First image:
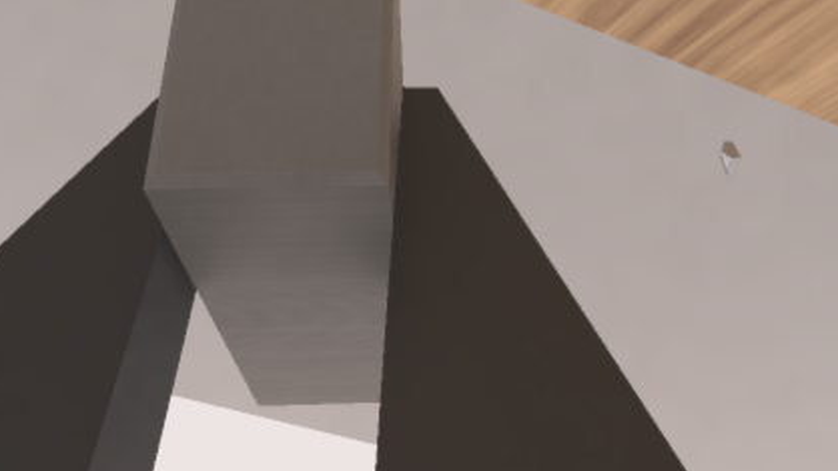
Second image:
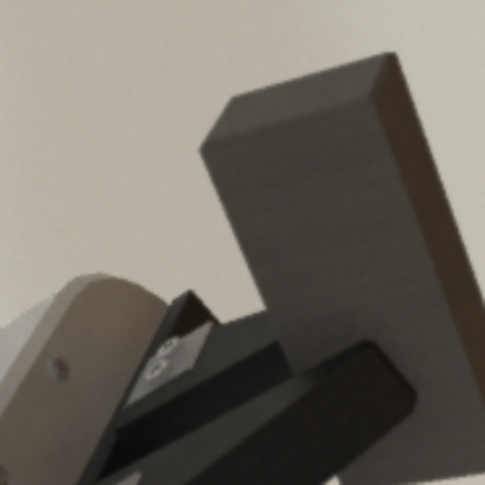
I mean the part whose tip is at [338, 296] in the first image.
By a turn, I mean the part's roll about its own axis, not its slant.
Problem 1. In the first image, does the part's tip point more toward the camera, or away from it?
away
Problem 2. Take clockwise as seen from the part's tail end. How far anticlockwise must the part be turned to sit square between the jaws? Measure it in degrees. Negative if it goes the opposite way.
-2
